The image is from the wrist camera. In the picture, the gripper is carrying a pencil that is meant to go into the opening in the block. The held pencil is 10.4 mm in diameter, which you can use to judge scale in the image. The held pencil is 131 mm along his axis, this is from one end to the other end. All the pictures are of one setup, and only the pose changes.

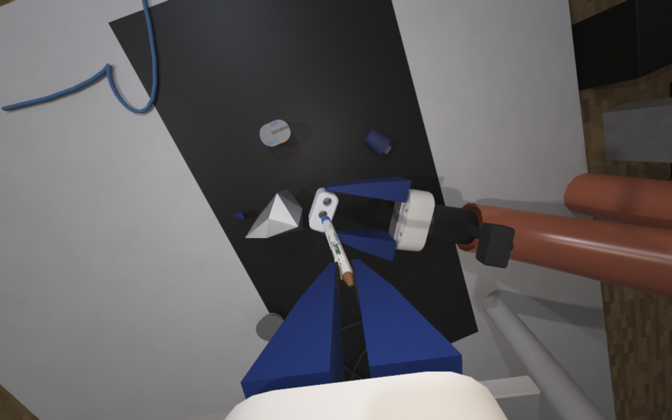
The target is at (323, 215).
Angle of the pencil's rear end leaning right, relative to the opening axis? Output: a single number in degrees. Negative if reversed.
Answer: +2
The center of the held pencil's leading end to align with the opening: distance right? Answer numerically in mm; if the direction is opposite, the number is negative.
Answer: -1
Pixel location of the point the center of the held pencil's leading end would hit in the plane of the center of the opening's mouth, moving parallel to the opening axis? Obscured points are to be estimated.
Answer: (323, 213)

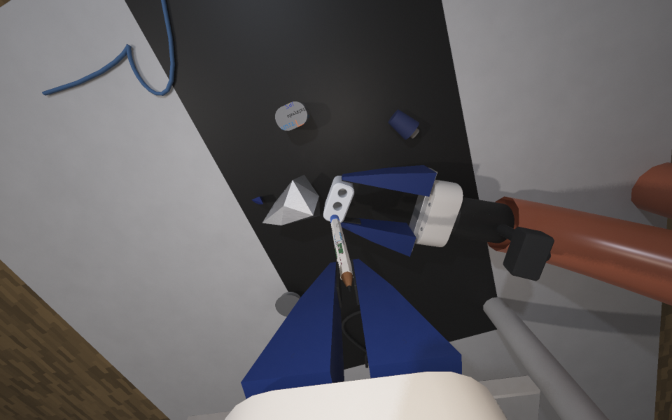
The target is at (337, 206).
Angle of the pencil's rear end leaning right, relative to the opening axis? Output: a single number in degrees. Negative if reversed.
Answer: +6
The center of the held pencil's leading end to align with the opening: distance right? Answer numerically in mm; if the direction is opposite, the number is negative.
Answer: +3
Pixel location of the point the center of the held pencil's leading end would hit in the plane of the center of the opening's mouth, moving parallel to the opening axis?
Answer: (334, 212)

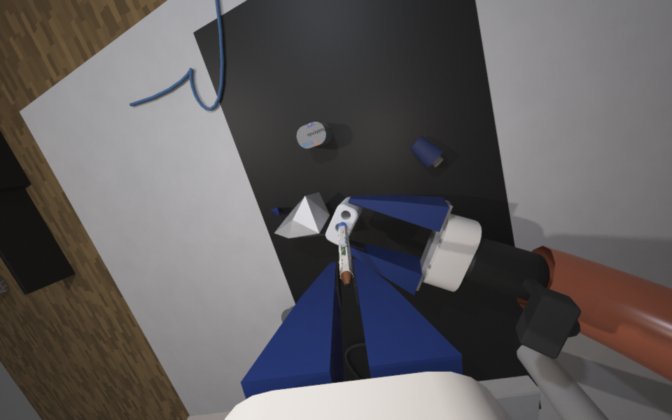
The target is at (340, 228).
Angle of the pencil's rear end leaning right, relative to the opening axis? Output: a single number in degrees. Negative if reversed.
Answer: +15
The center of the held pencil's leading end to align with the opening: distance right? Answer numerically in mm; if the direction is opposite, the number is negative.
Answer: -3
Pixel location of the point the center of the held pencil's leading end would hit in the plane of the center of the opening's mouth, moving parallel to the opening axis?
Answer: (342, 225)

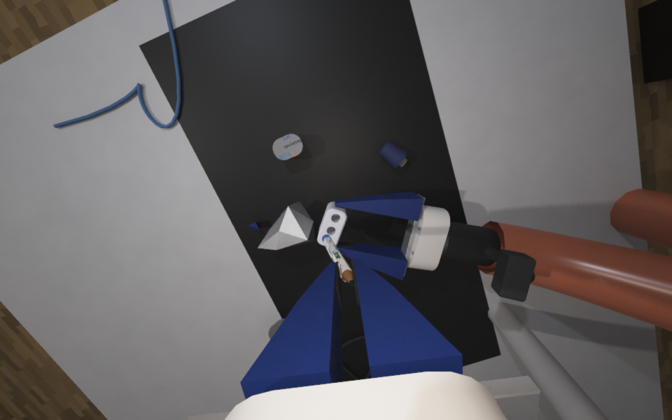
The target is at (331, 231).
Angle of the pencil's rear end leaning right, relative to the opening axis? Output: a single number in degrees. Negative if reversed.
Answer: +9
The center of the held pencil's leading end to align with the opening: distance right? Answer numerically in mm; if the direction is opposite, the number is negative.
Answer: +6
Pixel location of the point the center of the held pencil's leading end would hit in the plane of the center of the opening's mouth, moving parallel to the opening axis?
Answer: (326, 232)

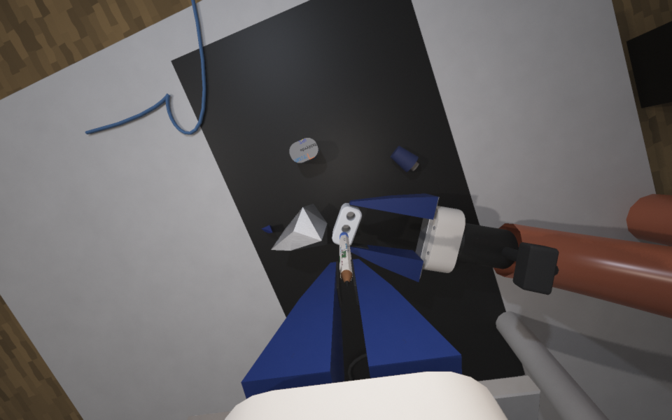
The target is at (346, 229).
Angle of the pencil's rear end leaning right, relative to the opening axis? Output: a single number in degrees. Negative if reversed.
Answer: 0
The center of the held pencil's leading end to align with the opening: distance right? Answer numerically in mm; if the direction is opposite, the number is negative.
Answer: +3
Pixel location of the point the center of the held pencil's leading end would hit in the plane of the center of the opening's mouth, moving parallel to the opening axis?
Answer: (343, 231)

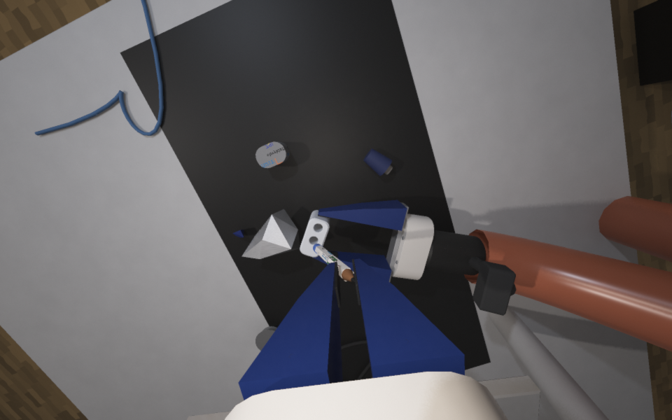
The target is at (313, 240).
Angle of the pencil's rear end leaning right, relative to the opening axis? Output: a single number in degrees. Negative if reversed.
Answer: +12
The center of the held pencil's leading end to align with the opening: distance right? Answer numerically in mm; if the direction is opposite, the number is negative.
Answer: -6
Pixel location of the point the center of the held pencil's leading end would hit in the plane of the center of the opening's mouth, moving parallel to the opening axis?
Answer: (318, 241)

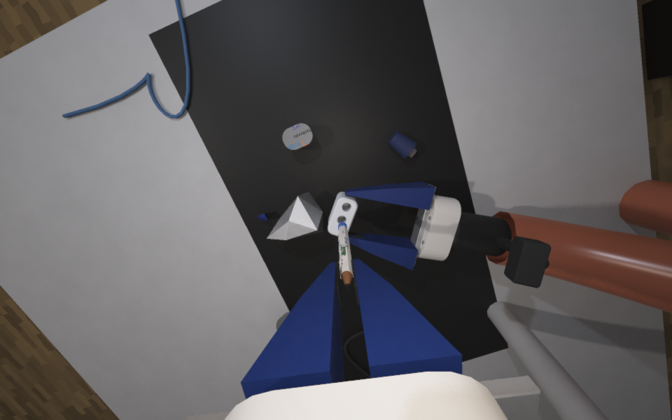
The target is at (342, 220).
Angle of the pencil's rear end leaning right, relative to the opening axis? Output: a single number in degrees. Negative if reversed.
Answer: 0
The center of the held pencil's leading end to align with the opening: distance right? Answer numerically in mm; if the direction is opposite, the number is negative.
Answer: 0
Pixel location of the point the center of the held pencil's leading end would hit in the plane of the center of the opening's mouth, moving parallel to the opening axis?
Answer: (342, 220)
